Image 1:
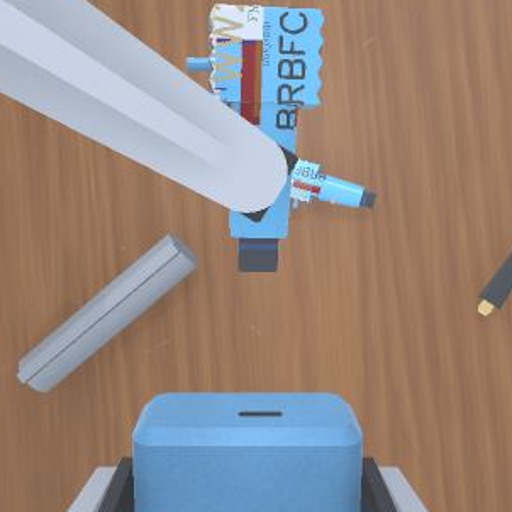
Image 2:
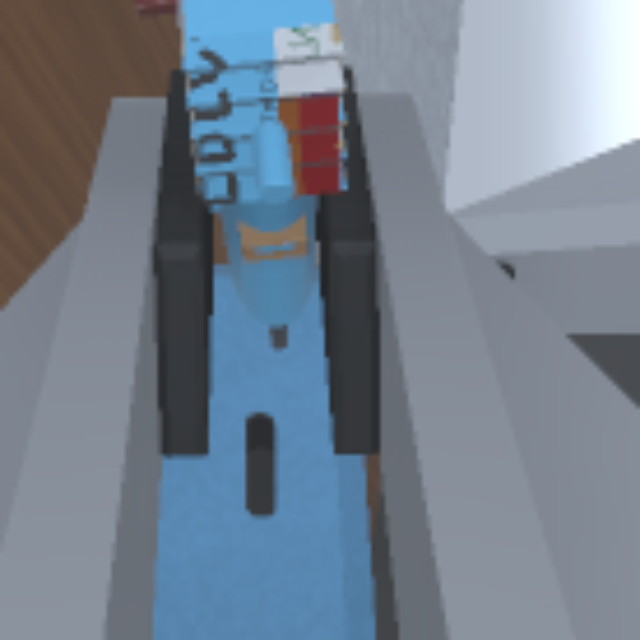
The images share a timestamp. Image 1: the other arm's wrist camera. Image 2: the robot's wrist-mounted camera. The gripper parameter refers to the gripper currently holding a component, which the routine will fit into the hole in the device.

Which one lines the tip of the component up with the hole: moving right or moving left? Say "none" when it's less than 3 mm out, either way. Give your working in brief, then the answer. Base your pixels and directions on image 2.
Tip at (275, 304), hole at (260, 464)
Gap along the axis ≈ 24.6 mm
Pushed straight in, it lands at (278, 472)
Its miss has a component of 17.6 px right
Scale that way ≈ 13.58 px/mm
Offset = 17.6 / 13.58 = 1.3 mm
So: none

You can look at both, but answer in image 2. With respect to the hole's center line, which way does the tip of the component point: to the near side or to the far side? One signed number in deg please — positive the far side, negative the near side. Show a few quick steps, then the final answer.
If it were straight, the component would be seen about 27° from end-on
It's seen about 29° from end-on
Its back end leans 29 - 27 = 2° to the far side, so its tip points to the near side
So: -2

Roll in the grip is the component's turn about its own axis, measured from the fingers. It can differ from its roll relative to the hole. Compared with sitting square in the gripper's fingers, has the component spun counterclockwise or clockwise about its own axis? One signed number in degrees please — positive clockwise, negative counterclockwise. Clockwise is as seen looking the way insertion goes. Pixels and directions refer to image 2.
-5

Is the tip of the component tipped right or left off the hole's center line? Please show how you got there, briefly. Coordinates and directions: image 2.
Tip at (275, 304)
30 mm back along its center line: (253, 16)
If it were straight, that would be at (269, 27)
The difference has a component of 15.5 px left
At about 18.44 px/mm, that's 15.5 / 18.44 = 0.8 mm
Its back end leans asin(0.8 / 30) = 2° that way, so its tip points right
So: right

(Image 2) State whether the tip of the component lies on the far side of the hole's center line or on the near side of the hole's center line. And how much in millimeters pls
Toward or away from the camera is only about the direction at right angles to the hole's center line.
0.6 mm to the near side

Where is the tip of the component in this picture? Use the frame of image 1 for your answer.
(257, 271)

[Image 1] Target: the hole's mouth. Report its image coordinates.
(260, 413)

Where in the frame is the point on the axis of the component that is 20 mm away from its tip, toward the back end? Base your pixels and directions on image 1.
(261, 142)

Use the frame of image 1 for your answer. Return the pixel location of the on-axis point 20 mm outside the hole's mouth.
(261, 297)

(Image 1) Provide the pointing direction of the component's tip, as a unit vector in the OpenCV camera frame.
[-0.02, 0.99, 0.16]

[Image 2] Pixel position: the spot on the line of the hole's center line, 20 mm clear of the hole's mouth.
(256, 331)

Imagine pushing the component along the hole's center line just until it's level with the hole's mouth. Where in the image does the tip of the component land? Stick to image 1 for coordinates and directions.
(257, 417)
